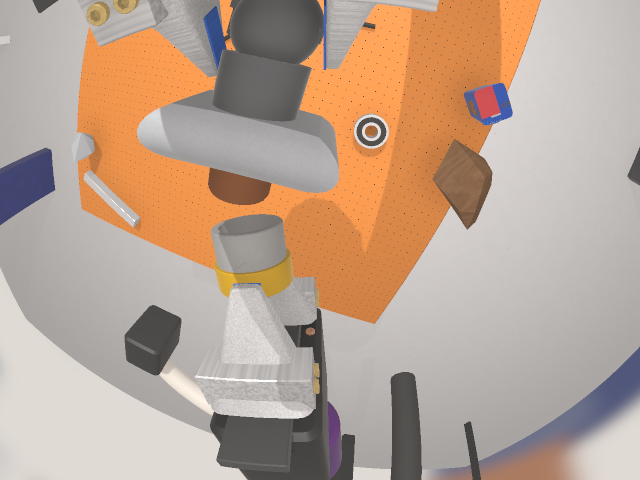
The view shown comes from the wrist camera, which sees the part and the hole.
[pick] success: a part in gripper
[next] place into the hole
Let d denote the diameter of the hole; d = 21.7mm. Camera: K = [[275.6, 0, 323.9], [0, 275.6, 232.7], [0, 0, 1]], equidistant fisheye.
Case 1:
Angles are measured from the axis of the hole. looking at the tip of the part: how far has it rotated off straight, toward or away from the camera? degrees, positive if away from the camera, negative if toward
+22.8°
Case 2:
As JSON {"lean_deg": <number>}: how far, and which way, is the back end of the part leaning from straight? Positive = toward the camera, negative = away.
{"lean_deg": 22.8}
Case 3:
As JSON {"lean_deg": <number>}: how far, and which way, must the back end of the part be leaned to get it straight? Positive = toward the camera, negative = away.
{"lean_deg": -22.8}
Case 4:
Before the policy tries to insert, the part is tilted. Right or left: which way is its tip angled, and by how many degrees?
Left, 14.8 degrees
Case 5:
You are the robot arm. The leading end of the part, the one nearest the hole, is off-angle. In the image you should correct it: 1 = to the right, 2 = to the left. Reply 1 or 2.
1
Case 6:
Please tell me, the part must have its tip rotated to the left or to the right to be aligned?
To the right.
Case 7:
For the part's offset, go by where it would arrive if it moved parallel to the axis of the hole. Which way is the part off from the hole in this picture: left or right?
left
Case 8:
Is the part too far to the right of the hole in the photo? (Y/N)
N
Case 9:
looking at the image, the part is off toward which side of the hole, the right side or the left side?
the left side
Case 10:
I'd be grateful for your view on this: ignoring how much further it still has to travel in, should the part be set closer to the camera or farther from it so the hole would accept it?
farther
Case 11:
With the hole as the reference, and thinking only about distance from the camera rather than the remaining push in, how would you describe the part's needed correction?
Further from the camera
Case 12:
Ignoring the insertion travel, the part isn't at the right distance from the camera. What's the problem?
It's too close to the camera.
